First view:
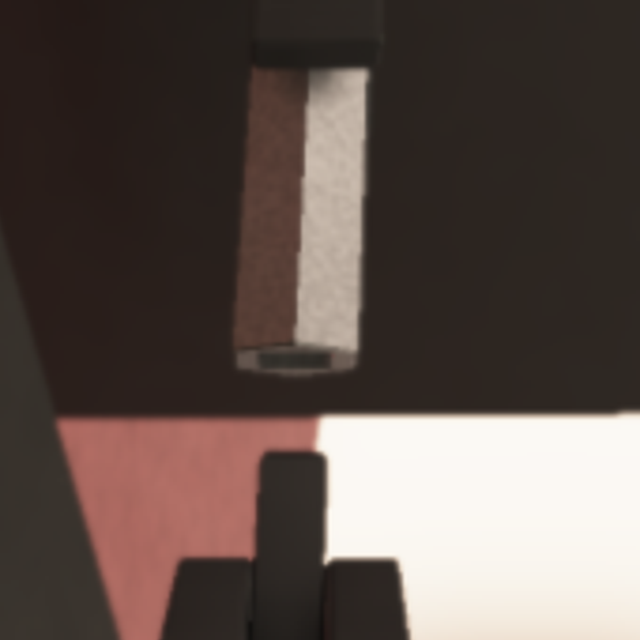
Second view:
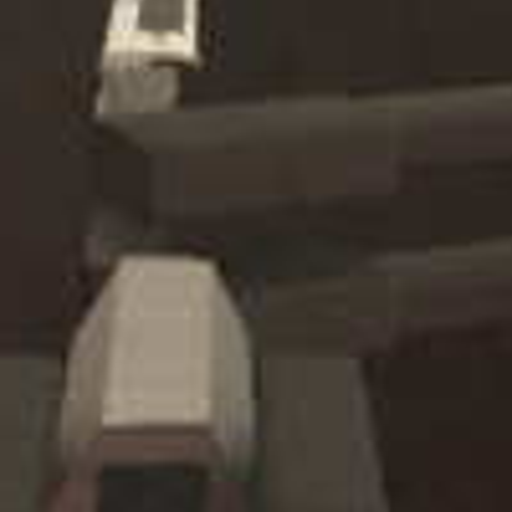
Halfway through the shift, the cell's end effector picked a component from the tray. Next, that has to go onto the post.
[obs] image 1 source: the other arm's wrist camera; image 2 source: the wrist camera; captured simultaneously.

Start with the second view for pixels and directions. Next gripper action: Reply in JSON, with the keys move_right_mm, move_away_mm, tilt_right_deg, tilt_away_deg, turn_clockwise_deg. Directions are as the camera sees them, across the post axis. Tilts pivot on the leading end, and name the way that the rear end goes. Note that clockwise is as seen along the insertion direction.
{"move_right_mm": -3.2, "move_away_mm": -0.3, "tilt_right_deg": 0, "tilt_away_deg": 0, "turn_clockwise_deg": 0}
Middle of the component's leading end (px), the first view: [294, 360]
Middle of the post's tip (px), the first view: [294, 455]
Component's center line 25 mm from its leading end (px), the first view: [307, 104]
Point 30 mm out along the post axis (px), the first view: [310, 142]
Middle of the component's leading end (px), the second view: [161, 336]
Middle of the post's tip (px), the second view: [122, 299]
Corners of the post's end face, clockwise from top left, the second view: [90, 263], [159, 264], [155, 334], [86, 334]
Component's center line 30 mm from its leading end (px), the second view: [153, 486]
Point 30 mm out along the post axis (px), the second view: [107, 434]
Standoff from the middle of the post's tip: 7.8 mm
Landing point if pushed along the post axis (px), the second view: [163, 305]
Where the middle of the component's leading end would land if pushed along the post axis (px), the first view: [290, 449]
